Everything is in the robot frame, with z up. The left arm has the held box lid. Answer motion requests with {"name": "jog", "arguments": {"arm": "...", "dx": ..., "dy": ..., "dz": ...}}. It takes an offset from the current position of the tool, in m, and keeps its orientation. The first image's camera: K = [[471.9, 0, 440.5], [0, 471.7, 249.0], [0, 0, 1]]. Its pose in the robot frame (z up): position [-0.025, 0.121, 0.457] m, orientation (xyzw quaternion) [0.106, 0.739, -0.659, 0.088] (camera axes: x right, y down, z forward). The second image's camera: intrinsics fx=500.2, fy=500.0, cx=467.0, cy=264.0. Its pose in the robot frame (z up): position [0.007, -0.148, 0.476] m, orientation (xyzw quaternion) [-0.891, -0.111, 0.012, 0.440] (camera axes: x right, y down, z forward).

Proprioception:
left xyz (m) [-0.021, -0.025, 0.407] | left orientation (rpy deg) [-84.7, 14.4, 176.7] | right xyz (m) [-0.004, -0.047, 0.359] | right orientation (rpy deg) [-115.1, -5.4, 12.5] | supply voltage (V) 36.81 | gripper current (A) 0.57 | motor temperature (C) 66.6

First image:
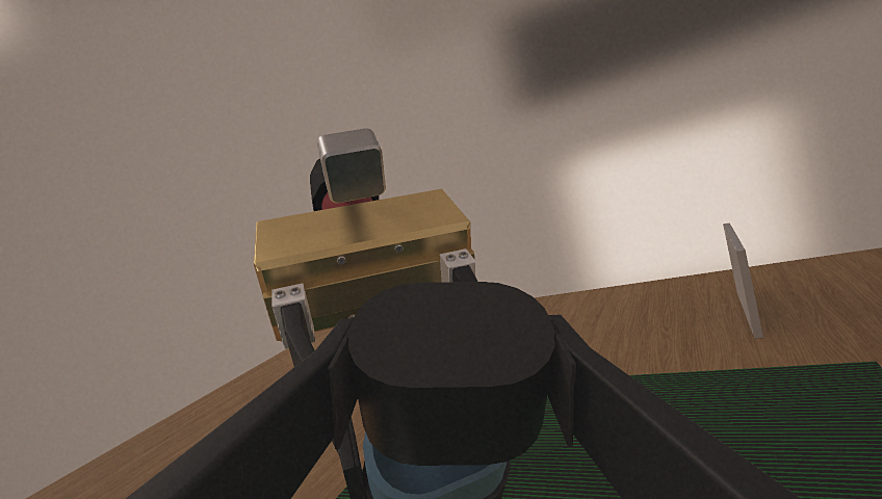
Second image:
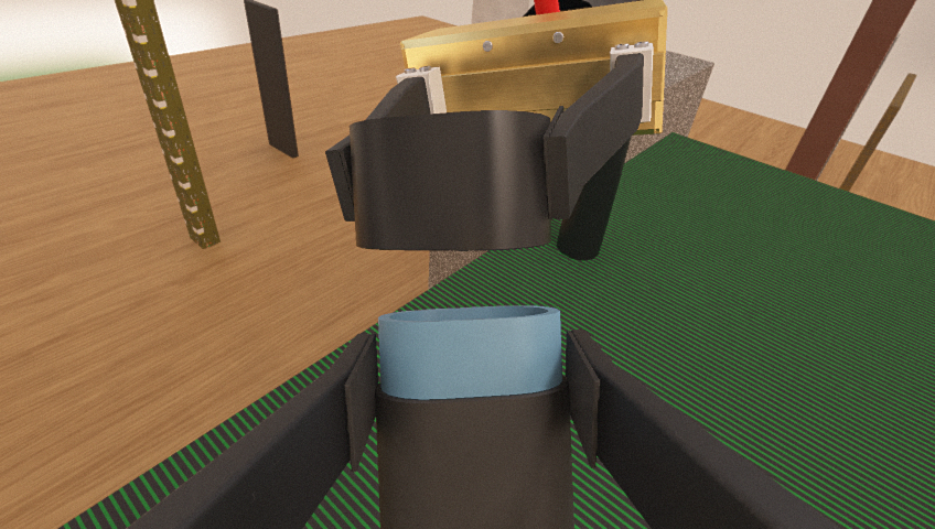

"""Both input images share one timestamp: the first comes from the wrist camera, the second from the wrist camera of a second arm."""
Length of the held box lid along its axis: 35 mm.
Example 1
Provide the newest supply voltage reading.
36.81 V
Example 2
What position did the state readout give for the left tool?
[-0.021, -0.025, 0.407]
